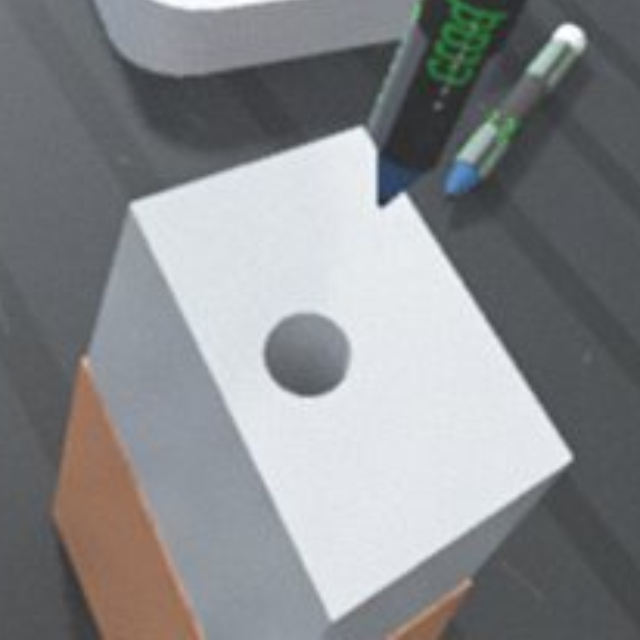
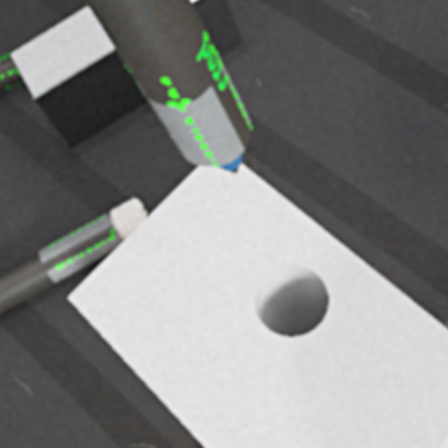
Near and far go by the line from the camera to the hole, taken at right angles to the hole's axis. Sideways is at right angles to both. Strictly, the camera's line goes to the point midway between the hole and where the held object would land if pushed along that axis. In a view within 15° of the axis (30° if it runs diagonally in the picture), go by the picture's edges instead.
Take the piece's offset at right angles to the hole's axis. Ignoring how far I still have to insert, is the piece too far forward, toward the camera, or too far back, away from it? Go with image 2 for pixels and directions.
It's too far back.
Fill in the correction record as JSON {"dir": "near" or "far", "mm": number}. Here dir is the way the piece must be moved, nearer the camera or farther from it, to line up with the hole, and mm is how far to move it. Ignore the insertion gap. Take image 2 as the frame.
{"dir": "near", "mm": 3}
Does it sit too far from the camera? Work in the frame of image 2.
Yes.
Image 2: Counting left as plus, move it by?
2 mm
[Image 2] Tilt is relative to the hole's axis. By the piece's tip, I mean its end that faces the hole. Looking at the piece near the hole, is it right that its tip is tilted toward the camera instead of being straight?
No
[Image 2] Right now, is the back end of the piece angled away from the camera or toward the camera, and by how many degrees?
Toward the camera, 3 degrees
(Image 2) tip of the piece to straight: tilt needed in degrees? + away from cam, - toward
-3°
